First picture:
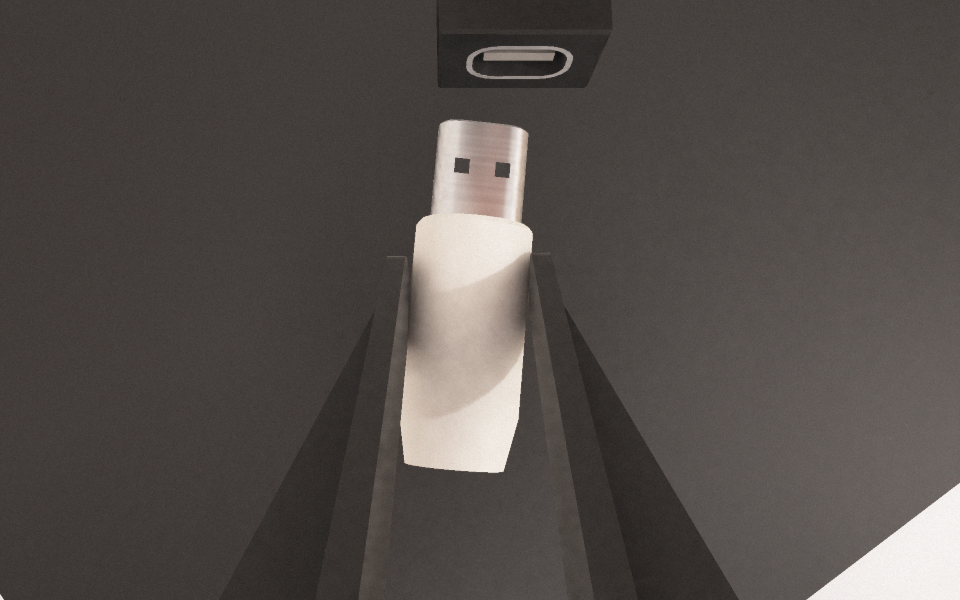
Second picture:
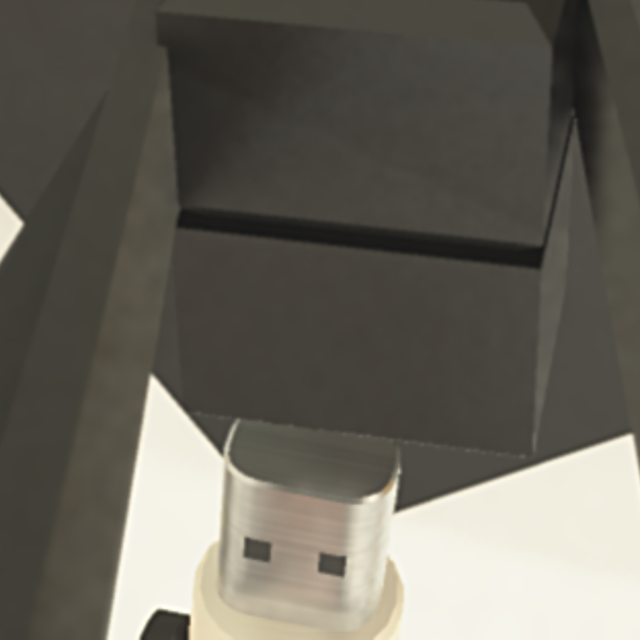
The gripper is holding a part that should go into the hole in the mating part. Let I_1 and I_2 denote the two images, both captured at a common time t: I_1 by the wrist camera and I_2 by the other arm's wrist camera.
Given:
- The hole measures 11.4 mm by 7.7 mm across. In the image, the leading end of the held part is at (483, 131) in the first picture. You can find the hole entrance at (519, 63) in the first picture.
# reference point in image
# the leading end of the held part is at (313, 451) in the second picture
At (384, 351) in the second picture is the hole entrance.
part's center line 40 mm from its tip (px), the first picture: (454, 466)
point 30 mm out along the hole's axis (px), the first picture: (527, 305)
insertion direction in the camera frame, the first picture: [-0.02, -0.99, 0.15]
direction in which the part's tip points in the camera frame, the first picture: [0.09, -0.99, 0.12]
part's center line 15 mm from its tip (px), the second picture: (296, 618)
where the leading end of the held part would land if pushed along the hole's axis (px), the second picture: (309, 340)
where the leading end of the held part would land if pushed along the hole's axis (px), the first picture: (481, 63)
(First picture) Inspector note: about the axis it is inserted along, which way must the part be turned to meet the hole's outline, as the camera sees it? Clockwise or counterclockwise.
counterclockwise
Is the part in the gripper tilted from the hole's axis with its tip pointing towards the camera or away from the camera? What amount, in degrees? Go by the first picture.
towards, 1°
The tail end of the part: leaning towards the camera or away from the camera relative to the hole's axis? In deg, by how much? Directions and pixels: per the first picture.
away, 1°
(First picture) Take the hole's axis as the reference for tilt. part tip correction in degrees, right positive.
-6
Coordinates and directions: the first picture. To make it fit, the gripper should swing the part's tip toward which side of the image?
Left
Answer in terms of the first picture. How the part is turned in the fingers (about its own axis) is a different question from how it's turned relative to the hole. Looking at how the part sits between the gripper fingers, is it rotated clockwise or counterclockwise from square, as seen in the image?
Clockwise
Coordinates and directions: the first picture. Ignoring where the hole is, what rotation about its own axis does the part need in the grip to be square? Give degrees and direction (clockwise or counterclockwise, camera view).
5° counterclockwise
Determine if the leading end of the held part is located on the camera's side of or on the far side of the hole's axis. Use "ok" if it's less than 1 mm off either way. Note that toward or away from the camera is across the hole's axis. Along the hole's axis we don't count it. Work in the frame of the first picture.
ok
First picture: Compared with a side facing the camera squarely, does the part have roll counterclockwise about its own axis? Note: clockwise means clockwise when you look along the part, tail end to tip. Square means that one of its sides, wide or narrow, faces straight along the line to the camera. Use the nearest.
no
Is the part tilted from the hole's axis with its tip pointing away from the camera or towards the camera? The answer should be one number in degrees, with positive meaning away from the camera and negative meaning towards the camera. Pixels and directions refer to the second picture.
-3
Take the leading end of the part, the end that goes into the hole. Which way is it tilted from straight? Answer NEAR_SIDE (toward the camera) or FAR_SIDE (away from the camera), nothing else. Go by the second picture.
NEAR_SIDE
